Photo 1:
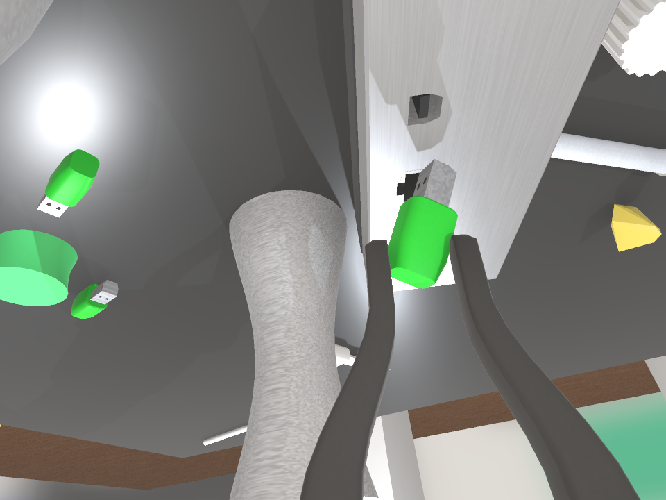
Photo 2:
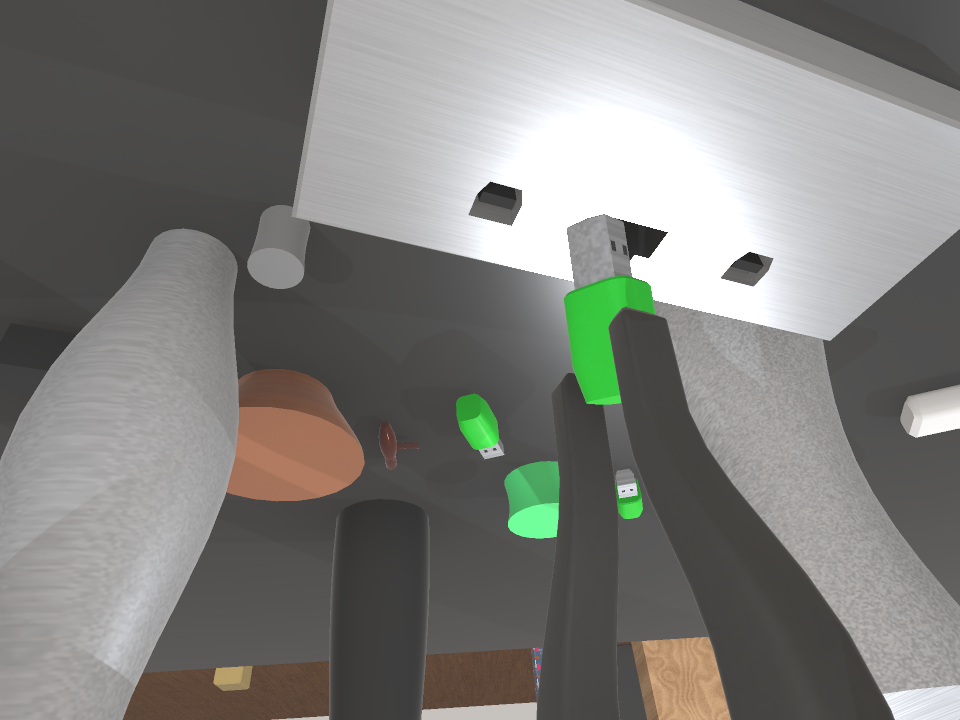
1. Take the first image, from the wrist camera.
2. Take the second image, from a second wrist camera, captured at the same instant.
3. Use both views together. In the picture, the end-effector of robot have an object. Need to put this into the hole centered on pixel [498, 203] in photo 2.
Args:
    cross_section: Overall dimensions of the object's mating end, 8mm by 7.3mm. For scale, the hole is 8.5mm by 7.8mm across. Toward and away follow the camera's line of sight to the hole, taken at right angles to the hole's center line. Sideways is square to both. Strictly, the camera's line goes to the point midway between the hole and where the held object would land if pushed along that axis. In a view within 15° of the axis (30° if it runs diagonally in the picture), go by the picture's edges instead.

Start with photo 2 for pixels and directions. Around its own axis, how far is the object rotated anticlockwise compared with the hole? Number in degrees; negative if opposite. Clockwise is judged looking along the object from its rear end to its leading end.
-23

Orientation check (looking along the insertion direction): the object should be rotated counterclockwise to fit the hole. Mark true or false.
True

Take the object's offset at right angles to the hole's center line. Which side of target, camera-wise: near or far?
Far.

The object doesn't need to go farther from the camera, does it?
No, it doesn't.

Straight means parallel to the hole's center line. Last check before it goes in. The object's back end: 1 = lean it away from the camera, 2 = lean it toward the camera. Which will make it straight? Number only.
2

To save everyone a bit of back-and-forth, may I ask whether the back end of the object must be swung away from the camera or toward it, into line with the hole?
Toward
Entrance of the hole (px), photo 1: [425, 109]
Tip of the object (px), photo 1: [439, 170]
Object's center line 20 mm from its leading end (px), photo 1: [421, 238]
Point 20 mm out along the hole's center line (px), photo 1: [445, 169]
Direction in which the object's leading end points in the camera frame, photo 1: [0.31, -0.88, 0.35]
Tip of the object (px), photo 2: [596, 224]
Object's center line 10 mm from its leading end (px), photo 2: [604, 278]
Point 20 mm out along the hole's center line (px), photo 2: [508, 281]
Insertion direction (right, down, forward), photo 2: [-0.06, -0.76, 0.64]
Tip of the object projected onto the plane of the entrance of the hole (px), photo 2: [591, 207]
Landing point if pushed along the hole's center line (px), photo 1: [434, 157]
